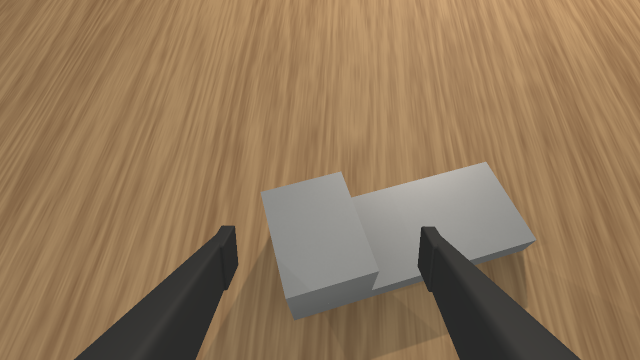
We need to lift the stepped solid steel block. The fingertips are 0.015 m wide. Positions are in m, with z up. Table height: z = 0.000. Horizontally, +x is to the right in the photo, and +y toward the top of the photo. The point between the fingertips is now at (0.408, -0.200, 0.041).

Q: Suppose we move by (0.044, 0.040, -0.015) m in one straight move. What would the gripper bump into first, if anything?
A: The stepped solid steel block

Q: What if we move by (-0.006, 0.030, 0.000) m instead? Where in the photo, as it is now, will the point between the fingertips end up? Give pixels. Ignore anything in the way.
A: (312, 182)

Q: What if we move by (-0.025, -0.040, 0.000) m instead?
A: (255, 357)

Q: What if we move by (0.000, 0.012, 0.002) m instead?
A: (327, 216)

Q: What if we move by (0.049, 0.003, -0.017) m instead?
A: (438, 253)

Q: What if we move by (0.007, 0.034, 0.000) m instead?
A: (343, 173)

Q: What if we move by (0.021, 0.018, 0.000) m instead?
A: (376, 205)

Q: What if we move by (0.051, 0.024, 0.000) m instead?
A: (444, 192)

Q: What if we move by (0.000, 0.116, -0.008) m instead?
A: (325, 62)
